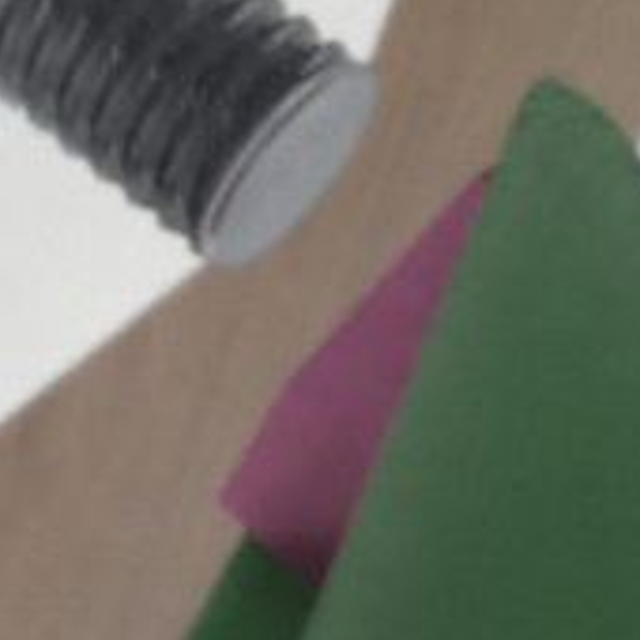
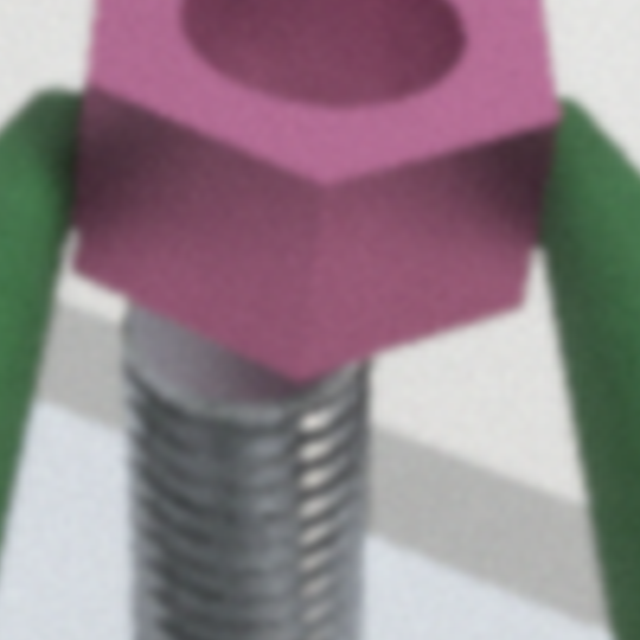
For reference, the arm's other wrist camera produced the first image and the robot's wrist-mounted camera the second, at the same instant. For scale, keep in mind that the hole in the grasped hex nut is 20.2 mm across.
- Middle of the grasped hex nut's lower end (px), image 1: x=386, y=307
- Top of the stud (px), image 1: x=297, y=170
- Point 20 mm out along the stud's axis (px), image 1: x=503, y=330
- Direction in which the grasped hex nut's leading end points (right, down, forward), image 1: [-0.75, -0.65, 0.04]
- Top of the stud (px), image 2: x=247, y=316
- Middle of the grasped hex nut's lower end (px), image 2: x=298, y=213
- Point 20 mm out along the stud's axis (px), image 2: x=247, y=114
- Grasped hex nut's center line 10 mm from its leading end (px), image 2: x=312, y=103
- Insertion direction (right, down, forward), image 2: [-0.01, 0.80, 0.60]
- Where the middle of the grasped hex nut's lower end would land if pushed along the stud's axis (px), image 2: x=296, y=331
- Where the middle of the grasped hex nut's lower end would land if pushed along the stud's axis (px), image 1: x=264, y=211
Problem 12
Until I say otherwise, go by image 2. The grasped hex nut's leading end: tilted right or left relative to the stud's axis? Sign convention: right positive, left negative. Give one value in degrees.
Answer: -5
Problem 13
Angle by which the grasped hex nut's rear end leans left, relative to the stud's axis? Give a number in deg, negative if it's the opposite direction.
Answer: -5
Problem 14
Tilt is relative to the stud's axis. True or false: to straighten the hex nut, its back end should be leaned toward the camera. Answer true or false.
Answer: true
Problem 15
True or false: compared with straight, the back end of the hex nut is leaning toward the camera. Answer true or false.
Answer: false
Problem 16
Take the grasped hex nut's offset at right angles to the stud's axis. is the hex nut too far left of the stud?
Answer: no
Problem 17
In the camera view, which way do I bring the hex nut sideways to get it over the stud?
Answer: To the left
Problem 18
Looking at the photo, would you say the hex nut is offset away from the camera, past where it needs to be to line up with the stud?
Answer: No
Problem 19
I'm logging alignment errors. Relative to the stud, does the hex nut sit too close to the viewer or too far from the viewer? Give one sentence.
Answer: It sits too close to the viewer.
